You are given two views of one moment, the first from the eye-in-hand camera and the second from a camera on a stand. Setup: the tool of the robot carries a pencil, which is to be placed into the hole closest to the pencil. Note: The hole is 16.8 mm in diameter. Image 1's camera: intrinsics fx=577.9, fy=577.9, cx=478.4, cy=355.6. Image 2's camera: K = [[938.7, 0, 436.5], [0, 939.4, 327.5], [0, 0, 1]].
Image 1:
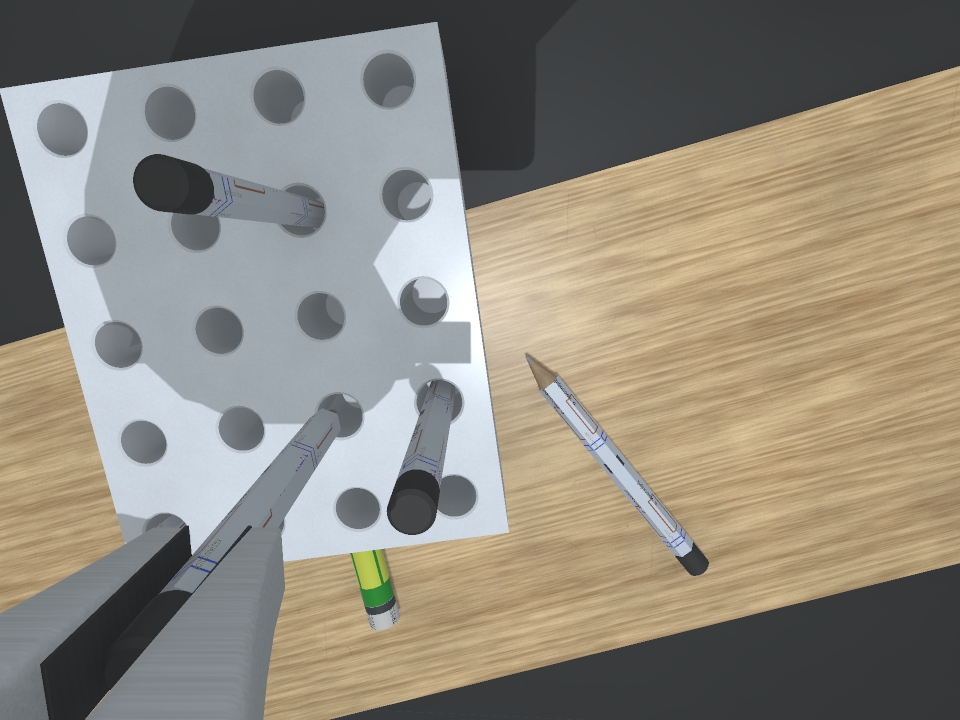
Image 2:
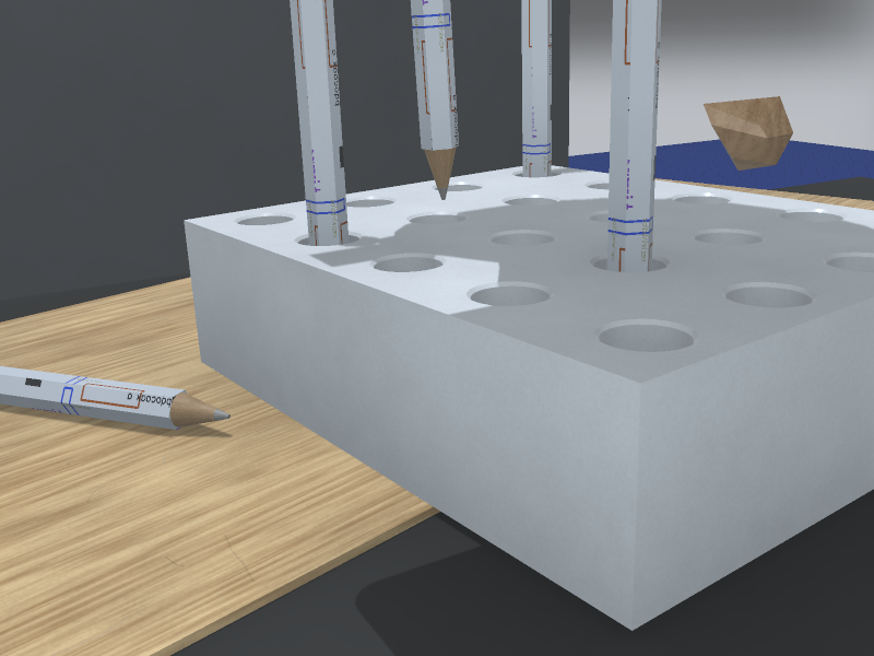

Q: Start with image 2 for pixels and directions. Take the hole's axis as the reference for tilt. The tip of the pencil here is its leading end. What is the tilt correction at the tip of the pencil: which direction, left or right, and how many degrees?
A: Left, 2°
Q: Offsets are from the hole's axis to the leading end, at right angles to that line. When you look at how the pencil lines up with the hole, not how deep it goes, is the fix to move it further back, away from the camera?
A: Yes
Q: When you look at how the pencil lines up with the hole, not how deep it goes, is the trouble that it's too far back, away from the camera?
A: No
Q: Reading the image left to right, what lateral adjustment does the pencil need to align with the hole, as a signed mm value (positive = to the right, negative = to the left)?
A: -2 mm
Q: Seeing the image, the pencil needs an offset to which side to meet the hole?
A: The left
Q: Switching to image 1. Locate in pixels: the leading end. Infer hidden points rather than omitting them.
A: (334,411)
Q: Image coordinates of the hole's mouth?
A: (339,416)
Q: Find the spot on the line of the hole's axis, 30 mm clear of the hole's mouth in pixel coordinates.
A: (316,444)
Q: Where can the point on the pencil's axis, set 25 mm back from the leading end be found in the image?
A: (318,433)
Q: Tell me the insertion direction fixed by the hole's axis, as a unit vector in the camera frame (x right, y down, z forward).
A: [0.00, -0.19, 0.98]
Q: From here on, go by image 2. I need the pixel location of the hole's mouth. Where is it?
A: (437,217)
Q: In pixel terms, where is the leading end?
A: (443,199)
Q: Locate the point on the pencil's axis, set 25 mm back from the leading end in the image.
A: (437,111)
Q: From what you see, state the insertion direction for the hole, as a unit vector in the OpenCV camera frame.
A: [0.04, 0.95, 0.31]
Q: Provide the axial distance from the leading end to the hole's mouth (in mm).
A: 6
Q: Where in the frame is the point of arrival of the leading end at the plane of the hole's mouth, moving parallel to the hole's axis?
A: (444,219)
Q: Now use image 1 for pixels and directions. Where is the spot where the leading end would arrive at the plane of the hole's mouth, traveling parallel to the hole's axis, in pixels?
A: (338,406)
